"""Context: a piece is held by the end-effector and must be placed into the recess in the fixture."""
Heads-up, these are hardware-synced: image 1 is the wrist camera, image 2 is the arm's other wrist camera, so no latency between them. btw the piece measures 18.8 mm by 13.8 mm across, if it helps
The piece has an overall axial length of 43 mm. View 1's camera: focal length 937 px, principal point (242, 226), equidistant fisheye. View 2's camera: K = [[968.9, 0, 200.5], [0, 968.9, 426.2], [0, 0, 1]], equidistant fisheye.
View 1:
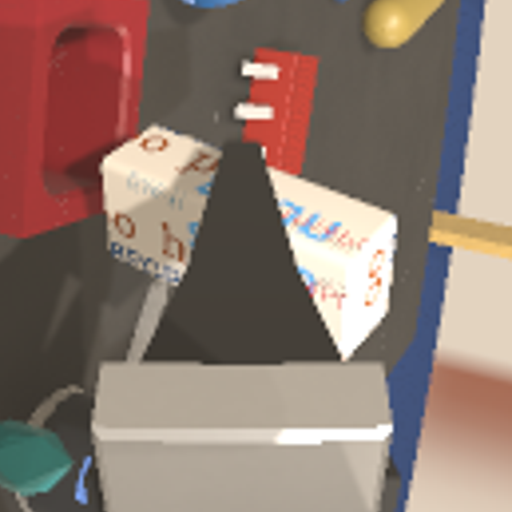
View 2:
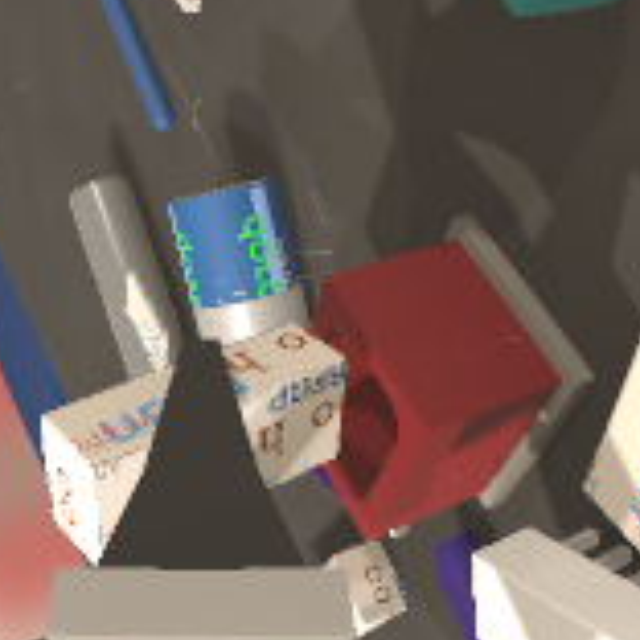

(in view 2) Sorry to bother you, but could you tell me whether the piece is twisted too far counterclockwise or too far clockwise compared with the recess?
Counterclockwise

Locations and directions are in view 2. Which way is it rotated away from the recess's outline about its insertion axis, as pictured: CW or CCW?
CCW

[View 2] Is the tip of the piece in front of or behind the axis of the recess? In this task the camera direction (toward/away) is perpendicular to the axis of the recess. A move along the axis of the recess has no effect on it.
In front

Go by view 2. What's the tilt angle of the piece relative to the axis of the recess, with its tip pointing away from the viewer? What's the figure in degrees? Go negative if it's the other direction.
10

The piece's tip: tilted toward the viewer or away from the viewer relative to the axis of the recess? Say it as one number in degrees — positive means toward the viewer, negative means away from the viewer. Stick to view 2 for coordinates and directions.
-10

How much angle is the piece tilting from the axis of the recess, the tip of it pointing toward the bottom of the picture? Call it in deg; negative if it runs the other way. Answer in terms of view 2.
-4

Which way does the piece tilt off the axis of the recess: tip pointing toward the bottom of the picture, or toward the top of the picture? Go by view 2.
Up

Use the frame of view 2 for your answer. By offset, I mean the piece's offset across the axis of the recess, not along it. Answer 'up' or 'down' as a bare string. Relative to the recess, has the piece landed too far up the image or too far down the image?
up

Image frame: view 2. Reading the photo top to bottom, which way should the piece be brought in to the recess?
Toward the bottom

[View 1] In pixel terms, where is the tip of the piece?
(133, 190)

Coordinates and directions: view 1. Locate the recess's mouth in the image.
(89, 109)

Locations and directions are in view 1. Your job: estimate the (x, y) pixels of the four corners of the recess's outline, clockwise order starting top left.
(56, 28), (131, 26), (118, 180), (43, 201)

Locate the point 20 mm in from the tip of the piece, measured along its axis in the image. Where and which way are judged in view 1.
(236, 233)

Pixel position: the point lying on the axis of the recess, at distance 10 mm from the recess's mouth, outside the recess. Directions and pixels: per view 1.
(142, 119)

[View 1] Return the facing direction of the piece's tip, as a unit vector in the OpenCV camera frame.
[-0.82, -0.34, 0.46]

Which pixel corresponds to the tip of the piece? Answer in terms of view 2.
(313, 389)

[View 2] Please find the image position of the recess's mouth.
(347, 416)

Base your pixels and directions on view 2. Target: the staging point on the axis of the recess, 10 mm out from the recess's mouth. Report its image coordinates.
(295, 434)

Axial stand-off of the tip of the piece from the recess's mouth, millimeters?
9.1 mm

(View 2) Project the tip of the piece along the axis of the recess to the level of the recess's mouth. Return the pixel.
(363, 372)

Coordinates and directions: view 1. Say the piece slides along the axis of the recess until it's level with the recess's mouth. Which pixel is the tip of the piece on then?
(85, 179)

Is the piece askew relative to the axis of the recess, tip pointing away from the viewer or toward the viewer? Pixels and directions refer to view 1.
Away
